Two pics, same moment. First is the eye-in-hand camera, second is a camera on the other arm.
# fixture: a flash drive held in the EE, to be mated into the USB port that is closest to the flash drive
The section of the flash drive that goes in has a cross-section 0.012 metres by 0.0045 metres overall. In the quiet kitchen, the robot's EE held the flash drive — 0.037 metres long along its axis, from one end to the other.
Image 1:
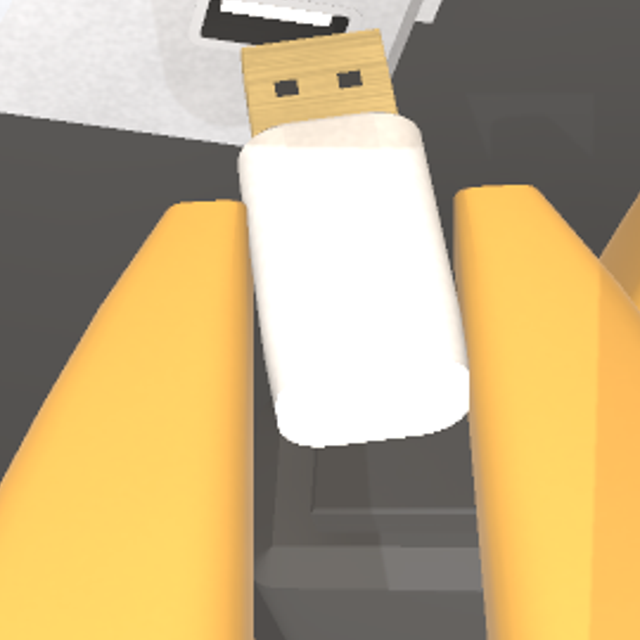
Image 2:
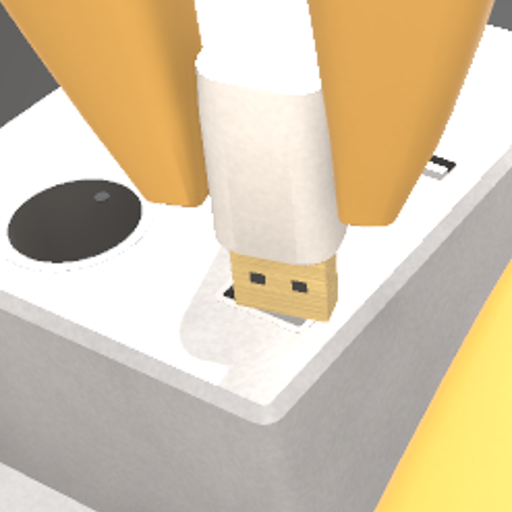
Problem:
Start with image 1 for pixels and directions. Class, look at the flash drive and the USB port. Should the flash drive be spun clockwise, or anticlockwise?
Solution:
clockwise

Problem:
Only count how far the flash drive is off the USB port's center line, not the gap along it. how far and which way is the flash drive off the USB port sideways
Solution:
3 mm right

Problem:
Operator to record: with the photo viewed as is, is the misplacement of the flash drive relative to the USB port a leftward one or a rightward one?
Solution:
Rightward

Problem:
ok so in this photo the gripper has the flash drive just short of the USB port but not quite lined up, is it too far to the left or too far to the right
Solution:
too far to the right

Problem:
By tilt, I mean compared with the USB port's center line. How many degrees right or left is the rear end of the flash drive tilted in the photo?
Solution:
5° right.

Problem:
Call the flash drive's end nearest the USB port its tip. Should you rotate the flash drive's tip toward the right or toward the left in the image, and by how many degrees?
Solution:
Toward the right, 5°

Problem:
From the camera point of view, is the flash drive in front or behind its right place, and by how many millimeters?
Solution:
Behind, 2 mm
